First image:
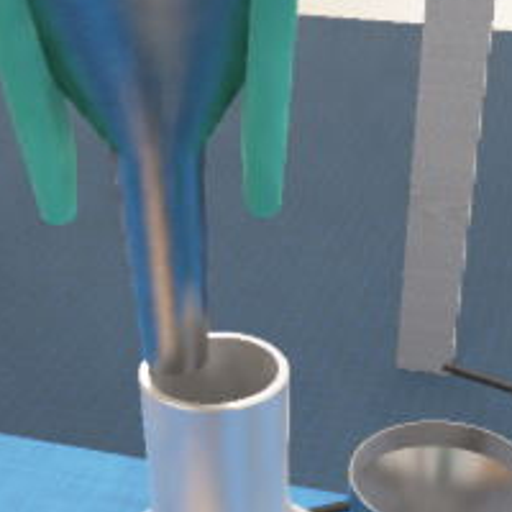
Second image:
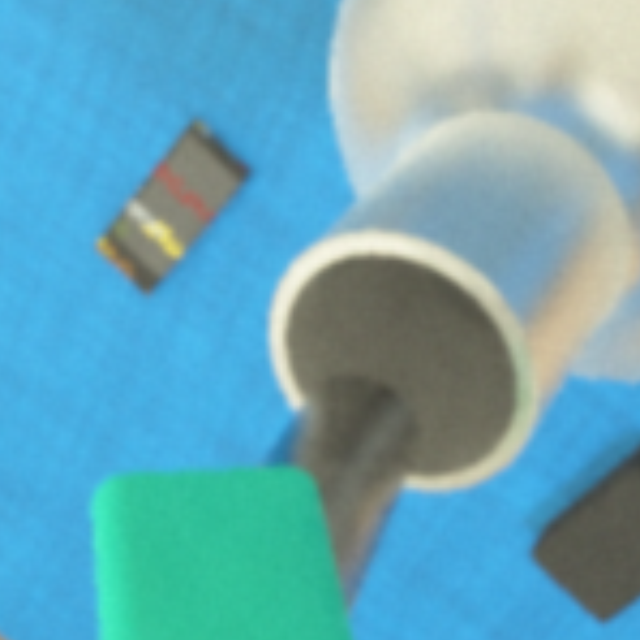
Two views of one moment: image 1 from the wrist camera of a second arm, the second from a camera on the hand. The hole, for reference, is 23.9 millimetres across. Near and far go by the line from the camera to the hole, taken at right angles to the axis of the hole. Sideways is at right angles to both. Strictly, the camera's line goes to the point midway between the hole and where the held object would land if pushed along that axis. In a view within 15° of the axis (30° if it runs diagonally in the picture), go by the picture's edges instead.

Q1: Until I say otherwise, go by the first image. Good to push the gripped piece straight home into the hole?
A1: Not yet. Tilt the gripped piece's back end 7° to the far side, pivoting on its tip. Move the gripped piece 6.7 mm right. Then push it straight in.
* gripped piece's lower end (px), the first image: (176, 354)
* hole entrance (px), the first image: (214, 368)
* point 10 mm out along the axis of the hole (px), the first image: (211, 319)
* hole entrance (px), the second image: (398, 368)
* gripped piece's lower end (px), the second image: (360, 428)
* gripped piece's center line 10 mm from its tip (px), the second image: (327, 489)
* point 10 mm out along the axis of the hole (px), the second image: (352, 423)
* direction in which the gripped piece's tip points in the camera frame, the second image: [0.38, -0.46, 0.80]
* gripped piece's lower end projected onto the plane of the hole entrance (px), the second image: (367, 418)
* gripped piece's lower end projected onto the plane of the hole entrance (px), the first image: (177, 362)
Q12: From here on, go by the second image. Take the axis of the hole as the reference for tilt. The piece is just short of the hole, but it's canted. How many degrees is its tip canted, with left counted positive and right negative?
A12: +7°
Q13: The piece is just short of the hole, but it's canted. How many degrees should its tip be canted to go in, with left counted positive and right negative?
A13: -7°
